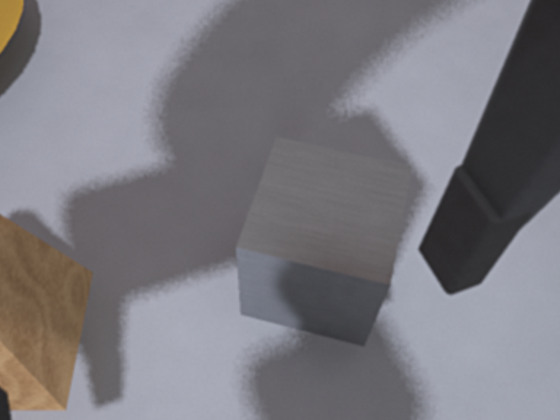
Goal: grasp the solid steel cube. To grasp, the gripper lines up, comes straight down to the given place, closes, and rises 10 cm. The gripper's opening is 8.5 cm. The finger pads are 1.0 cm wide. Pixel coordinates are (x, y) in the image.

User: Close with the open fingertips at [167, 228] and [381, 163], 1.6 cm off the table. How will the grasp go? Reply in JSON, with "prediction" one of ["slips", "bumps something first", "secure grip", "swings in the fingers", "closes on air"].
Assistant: {"prediction": "slips"}
